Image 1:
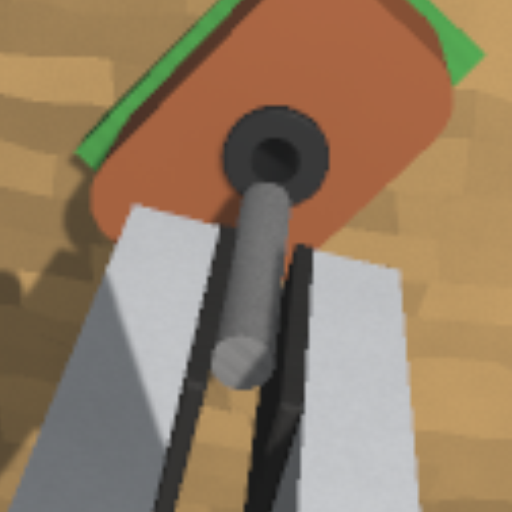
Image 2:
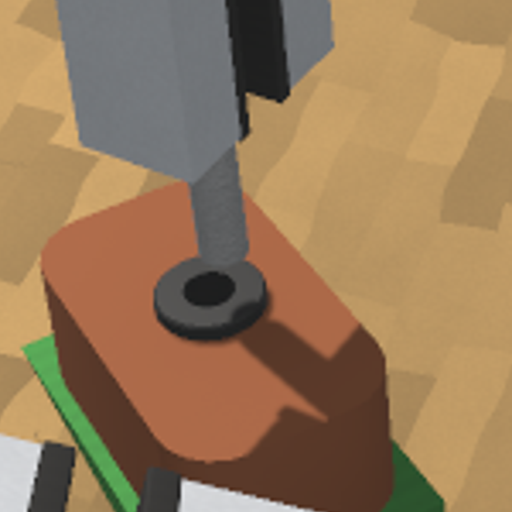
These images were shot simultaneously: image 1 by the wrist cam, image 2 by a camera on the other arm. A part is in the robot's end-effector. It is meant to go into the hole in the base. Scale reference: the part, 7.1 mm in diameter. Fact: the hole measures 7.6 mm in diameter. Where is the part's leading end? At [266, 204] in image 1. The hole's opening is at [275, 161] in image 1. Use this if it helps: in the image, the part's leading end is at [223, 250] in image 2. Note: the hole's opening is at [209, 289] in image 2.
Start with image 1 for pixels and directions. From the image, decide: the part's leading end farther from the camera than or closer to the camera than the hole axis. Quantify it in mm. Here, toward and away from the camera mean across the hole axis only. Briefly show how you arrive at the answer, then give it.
Image 1: tip at [266, 204], hole at [275, 161]
Image 2: tip at [223, 250], hole at [209, 289]
Let g be the gap along the axis, d the offset away from image 1's camera, and s the offset to the right in image 1
s ≈ -0.3 mm
In image 1 it looks 6.5 mm out along the axis: 0.39 g + 0.92 d = 6.5
In image 2 it looks 5.0 mm out along the axis: 0.77 g - 0.36 d + 0.53 s = 5.0
Solving: g = 8.3 mm, d = 3.5 mm
Final answer: 3.5 mm farther
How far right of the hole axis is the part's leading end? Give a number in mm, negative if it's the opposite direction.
-0.3
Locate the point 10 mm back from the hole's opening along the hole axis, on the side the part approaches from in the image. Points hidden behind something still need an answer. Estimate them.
[271, 187]
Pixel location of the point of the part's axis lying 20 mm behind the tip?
[256, 267]
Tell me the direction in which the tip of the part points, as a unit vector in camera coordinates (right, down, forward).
[0.00, -0.23, 0.97]
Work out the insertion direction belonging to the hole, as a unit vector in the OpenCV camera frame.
[0.00, -0.24, 0.97]
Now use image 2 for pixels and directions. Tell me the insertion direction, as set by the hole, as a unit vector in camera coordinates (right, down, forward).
[0.09, 0.84, 0.54]
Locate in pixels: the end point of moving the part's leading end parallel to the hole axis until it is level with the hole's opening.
[229, 296]
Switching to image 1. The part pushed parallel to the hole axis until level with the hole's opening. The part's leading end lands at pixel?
[270, 181]
